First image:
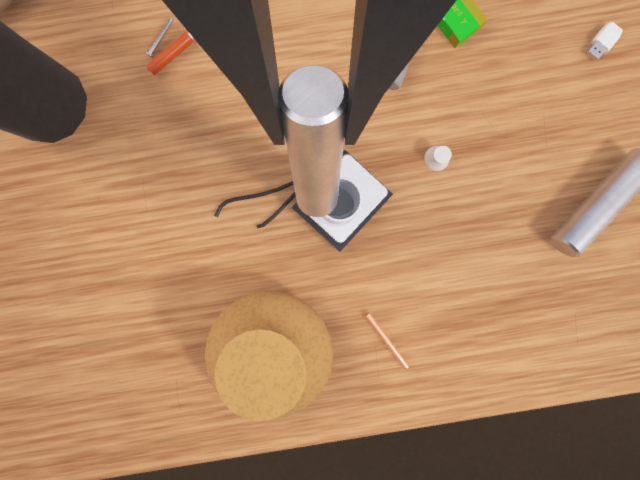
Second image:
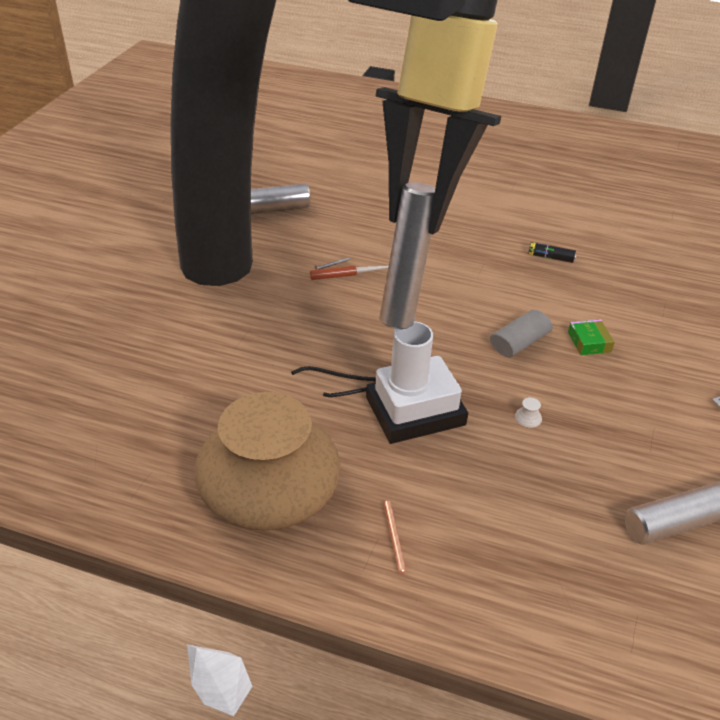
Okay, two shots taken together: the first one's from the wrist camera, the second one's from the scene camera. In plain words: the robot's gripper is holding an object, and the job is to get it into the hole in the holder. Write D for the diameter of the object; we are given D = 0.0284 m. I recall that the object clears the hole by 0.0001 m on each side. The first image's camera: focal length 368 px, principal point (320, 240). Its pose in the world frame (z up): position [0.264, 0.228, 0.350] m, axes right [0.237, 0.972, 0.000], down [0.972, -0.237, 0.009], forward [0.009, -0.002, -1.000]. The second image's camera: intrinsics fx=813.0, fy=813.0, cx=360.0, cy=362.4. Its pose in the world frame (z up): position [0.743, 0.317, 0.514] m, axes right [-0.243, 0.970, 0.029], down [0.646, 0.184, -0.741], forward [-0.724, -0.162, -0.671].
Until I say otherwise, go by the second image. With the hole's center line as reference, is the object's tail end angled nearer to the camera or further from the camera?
further

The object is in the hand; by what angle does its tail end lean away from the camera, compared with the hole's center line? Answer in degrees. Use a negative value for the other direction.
15

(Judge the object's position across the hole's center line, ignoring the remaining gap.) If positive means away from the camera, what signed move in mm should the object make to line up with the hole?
-5.9 mm

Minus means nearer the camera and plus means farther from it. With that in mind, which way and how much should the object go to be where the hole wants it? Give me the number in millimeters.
-5.9 mm

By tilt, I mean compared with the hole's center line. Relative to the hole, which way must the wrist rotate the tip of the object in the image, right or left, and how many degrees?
Right, 6 degrees

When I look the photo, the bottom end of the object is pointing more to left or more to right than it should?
left
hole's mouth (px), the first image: (339, 199)
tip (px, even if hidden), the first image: (317, 198)
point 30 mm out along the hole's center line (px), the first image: (342, 194)
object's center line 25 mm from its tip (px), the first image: (316, 183)
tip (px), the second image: (396, 322)
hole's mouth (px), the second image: (413, 333)
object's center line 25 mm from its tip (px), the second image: (401, 294)
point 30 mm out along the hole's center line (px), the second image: (416, 304)
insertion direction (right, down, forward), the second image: [-0.03, 0.74, 0.67]
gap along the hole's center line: 4.9 mm
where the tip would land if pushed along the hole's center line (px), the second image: (395, 327)
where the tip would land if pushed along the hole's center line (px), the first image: (317, 199)
